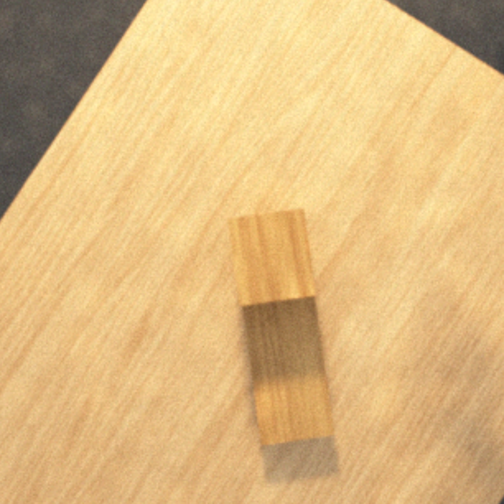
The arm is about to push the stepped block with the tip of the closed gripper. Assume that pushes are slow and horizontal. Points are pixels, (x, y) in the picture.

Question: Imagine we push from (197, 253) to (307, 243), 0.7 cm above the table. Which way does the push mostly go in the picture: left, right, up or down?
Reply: right

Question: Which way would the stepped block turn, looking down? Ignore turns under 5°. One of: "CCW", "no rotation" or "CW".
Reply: CW
